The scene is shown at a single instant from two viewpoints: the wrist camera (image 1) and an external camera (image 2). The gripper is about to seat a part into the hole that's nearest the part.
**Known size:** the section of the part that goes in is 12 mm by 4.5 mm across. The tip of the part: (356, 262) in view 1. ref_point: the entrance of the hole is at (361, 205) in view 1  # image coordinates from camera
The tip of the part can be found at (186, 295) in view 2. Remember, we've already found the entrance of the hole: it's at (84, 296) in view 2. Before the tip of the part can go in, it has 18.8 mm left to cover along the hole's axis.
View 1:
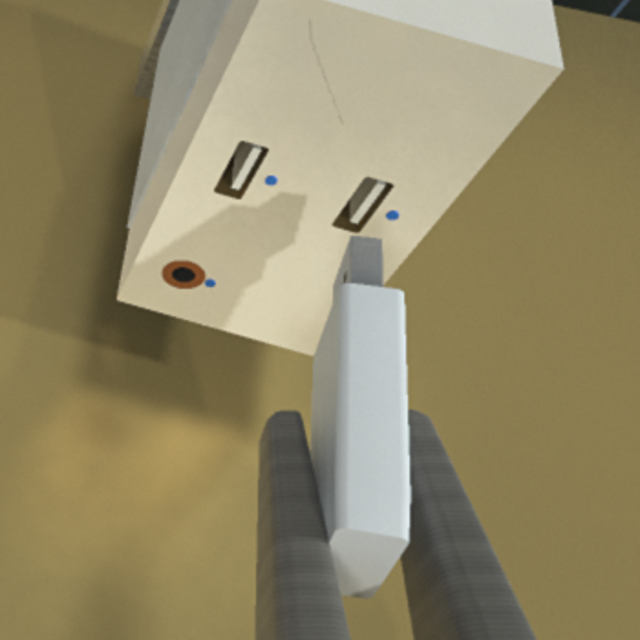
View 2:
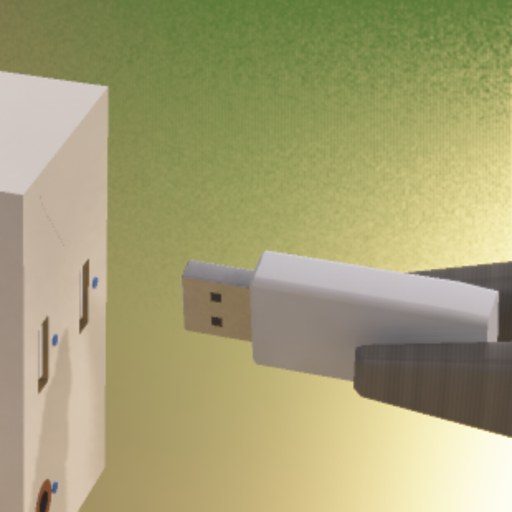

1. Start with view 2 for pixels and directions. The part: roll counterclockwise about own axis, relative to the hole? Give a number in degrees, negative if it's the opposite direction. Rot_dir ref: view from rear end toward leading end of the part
13
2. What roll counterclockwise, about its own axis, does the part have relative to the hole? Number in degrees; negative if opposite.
13
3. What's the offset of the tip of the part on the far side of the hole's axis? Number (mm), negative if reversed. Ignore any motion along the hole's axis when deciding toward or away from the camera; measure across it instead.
-6.1
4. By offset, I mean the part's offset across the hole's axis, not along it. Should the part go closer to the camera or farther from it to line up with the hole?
Farther
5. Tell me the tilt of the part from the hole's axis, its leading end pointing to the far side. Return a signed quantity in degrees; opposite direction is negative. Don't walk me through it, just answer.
0
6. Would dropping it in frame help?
Yes
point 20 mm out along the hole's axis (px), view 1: (361, 297)
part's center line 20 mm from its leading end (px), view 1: (356, 369)
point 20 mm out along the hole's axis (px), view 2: (198, 316)
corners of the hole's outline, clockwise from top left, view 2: (88, 257), (88, 322), (79, 335), (79, 270)
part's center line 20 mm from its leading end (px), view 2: (306, 315)
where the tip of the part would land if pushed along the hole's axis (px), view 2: (77, 276)
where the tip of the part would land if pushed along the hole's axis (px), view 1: (357, 176)
